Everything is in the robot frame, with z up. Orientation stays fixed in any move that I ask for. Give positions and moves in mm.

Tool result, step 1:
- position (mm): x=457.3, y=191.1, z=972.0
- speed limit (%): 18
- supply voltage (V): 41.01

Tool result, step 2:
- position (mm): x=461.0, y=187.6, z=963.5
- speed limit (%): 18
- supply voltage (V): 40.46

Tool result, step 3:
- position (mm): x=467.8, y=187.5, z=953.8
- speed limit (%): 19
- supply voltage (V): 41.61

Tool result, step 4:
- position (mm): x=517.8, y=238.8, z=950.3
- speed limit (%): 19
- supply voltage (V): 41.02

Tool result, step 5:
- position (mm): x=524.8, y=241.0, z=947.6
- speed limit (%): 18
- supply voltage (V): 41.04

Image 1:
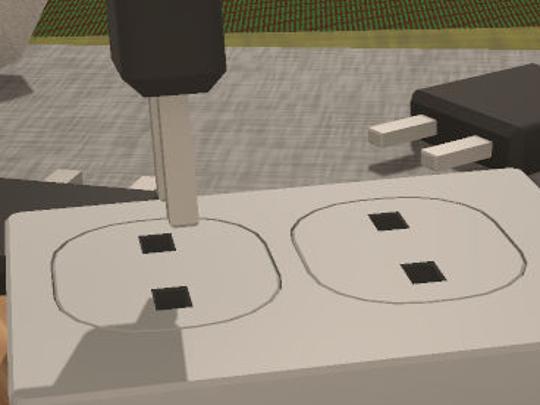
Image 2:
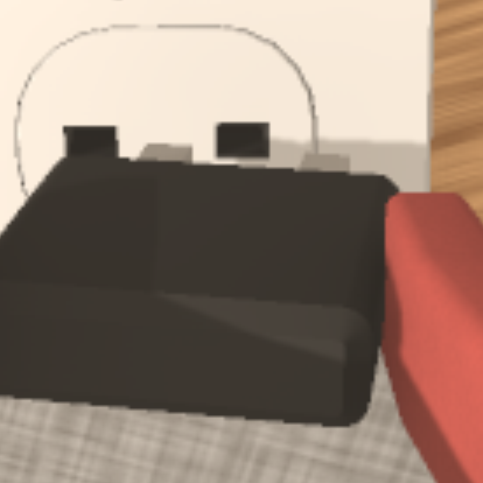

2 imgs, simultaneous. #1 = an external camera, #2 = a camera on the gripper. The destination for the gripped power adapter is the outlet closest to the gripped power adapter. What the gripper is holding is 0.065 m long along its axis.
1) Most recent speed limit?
18%

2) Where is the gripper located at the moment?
x=524.8, y=241.0, z=947.6

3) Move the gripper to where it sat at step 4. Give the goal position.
x=517.8, y=238.8, z=950.3
